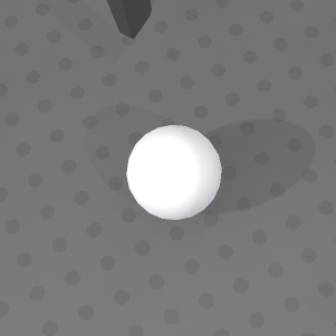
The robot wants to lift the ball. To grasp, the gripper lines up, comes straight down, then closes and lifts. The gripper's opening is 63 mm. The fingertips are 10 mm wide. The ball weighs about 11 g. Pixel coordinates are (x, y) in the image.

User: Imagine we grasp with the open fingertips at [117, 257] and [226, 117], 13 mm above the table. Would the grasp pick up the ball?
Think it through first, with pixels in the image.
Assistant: Way in: clear.
The fingers overlap it by 20 mm from their tips.
Width at the pads: 32 mm
Once gripped, the pads press on it head-on.
Weight: about 11 g
Center of mass: [174, 172], 2 mm horizontally from the middle of where it's gripped
The pads can hold that.
Answer: Yes
